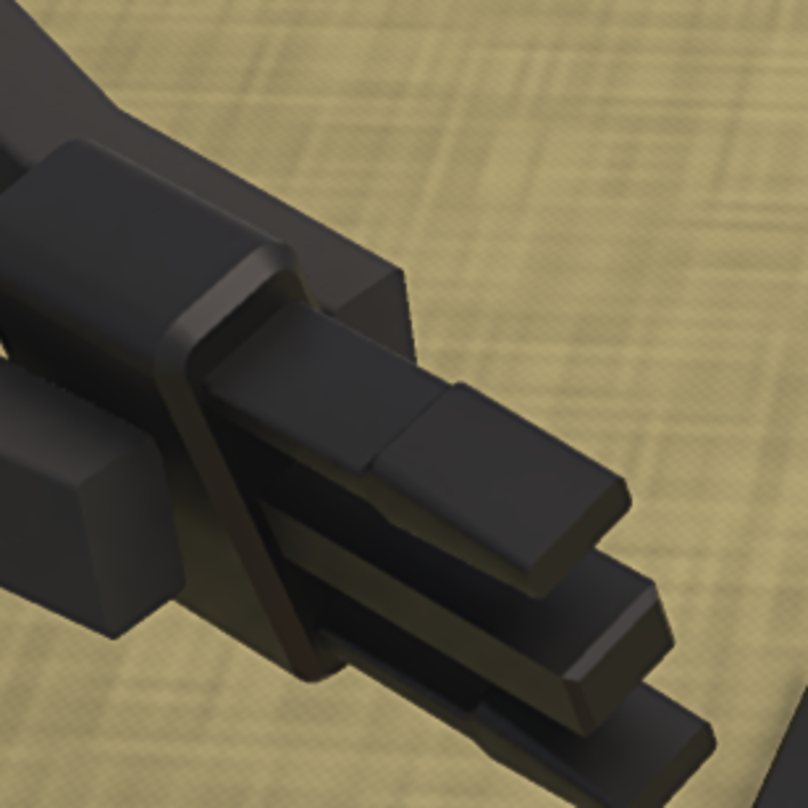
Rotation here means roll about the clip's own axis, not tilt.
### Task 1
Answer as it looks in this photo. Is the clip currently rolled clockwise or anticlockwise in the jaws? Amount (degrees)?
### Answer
13° anticlockwise
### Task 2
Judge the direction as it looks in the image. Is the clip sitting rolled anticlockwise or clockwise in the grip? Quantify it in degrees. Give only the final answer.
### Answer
13° anticlockwise
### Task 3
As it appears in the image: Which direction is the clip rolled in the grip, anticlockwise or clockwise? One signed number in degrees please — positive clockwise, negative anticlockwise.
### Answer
-13
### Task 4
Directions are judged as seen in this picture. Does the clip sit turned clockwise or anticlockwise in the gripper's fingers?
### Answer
Anticlockwise
